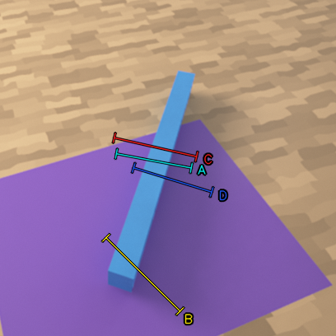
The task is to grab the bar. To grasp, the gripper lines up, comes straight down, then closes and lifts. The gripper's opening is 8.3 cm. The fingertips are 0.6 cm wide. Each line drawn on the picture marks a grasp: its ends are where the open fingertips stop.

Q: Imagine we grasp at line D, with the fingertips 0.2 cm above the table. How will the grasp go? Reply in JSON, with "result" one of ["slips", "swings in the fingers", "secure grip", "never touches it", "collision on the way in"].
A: {"result": "secure grip"}
